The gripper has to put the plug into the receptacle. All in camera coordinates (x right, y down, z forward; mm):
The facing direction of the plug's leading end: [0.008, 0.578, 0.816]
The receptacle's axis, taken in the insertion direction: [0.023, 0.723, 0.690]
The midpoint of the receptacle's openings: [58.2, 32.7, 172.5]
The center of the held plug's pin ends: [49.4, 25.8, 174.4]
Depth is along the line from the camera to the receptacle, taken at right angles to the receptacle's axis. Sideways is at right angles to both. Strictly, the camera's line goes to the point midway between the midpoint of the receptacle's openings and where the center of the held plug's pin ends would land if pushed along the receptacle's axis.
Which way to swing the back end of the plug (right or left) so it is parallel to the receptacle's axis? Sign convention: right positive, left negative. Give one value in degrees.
-5

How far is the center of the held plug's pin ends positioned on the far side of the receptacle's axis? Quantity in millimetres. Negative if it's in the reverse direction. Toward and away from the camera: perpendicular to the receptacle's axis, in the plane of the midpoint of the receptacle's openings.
1.7

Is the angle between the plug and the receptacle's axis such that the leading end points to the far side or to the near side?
far side

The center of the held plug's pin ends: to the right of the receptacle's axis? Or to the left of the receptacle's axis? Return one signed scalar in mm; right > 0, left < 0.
-10.5
